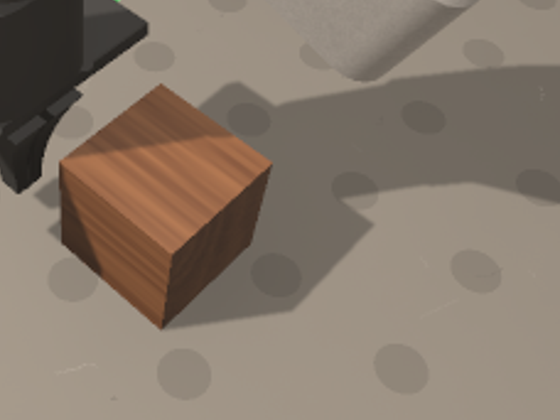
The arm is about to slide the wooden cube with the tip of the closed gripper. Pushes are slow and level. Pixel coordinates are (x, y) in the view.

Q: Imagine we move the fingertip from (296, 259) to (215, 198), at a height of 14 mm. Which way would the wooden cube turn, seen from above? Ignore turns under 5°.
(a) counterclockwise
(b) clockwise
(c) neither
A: a
